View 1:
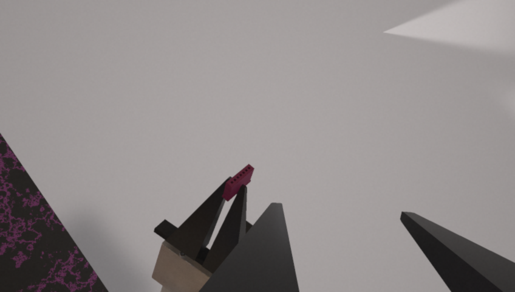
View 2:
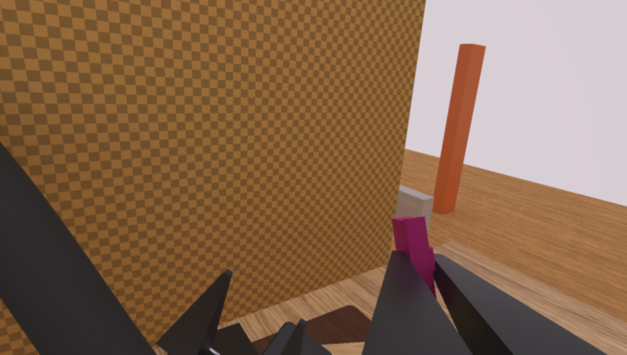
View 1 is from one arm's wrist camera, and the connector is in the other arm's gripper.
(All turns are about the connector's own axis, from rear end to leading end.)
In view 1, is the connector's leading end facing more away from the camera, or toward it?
Toward

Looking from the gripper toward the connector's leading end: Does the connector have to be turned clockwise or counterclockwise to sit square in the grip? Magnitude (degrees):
10.8° clockwise
